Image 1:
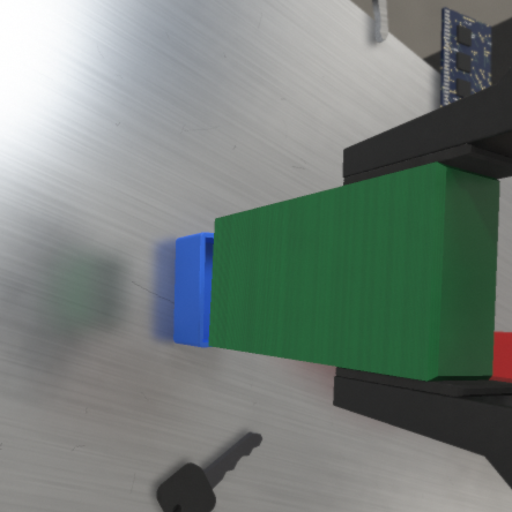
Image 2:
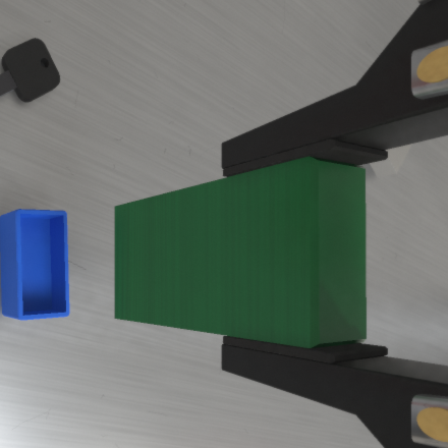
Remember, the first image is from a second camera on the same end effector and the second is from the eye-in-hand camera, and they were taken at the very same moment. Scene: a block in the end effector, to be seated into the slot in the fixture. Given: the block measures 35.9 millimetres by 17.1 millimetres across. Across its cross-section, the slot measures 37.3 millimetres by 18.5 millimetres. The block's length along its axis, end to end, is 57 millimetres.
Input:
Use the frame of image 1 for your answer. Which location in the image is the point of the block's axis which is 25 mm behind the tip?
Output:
(307, 281)
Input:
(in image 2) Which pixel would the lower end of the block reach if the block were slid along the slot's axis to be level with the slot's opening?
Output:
(86, 264)
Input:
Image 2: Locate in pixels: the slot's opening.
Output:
(43, 264)
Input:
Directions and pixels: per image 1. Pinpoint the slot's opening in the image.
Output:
(225, 290)
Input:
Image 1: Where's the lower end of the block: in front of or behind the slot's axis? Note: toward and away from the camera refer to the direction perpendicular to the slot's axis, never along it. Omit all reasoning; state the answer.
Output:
in front
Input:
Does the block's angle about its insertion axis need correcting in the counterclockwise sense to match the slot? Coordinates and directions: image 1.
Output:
Yes.
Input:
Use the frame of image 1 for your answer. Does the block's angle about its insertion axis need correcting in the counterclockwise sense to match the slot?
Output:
Yes.
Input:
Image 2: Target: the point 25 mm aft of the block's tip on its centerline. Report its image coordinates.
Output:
(199, 259)
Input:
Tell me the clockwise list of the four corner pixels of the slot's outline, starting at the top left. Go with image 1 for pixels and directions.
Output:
(205, 237), (246, 241), (244, 341), (203, 342)
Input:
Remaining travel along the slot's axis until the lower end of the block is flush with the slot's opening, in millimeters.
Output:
26 mm
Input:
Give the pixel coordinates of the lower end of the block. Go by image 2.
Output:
(133, 262)
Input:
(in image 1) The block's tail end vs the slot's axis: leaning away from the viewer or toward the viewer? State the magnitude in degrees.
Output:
0 degrees
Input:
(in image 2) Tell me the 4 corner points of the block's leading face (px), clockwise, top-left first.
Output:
(114, 209), (151, 212), (151, 313), (115, 315)
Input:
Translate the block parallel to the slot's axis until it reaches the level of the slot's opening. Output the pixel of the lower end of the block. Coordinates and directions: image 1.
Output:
(180, 286)
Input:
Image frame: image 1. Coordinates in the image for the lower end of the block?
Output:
(233, 284)
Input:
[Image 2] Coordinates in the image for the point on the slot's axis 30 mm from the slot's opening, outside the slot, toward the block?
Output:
(92, 261)
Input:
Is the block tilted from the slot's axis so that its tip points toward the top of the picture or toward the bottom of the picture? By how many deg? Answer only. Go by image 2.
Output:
0 degrees
